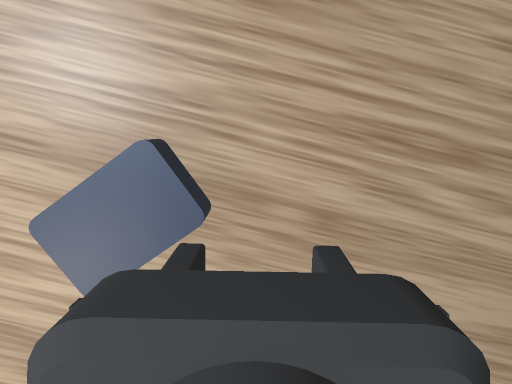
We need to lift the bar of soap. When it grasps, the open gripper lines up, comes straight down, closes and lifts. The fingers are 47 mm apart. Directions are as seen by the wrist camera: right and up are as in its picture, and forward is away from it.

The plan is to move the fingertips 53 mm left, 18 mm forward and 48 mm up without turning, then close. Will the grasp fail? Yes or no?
Yes
